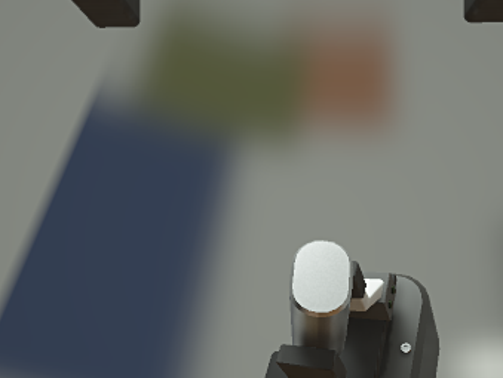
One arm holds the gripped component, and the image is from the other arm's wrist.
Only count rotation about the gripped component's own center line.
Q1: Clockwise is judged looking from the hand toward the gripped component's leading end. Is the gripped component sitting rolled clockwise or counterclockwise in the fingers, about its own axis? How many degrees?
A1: 10° clockwise
